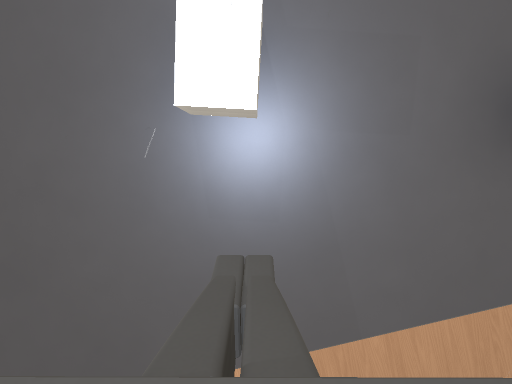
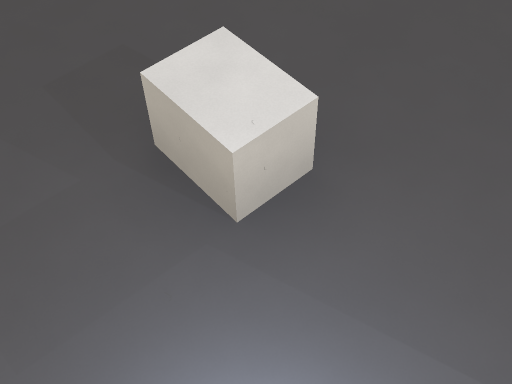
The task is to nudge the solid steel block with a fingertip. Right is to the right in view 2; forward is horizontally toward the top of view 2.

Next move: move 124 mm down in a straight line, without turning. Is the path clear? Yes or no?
No
